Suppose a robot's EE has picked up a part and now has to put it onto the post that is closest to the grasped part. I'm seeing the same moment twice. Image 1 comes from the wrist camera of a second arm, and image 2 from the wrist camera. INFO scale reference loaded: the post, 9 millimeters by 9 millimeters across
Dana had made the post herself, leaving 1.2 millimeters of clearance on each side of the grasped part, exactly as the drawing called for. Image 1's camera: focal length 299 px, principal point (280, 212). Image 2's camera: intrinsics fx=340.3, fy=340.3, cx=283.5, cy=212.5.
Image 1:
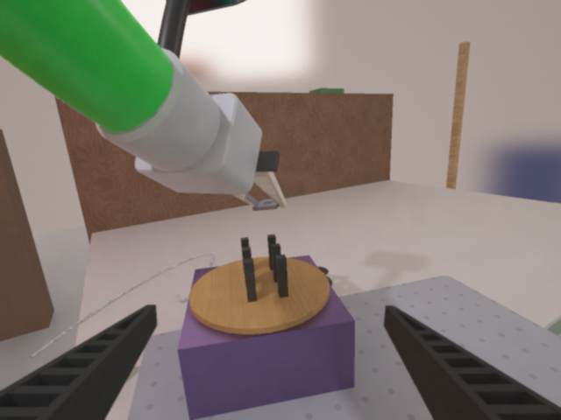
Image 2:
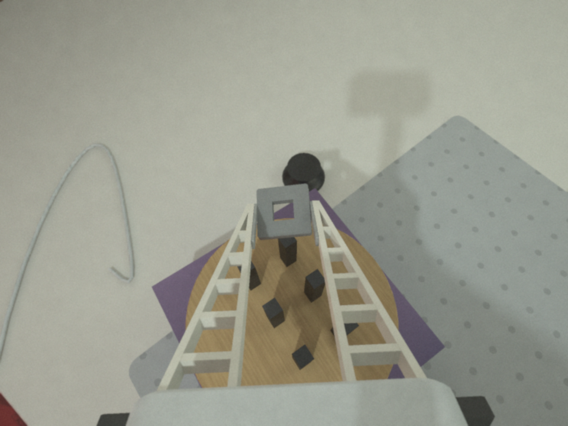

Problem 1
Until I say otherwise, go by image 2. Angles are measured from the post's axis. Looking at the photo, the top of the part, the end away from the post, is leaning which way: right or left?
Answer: left
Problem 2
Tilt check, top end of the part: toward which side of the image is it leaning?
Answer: Left
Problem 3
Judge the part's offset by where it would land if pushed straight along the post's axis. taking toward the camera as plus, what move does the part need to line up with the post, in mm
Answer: +1.4 mm
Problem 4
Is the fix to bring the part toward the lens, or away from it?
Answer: Toward the lens, 1.4 mm.
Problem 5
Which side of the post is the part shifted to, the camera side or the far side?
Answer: The far side, 1.4 mm.
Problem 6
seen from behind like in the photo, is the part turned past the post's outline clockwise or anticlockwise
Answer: clockwise
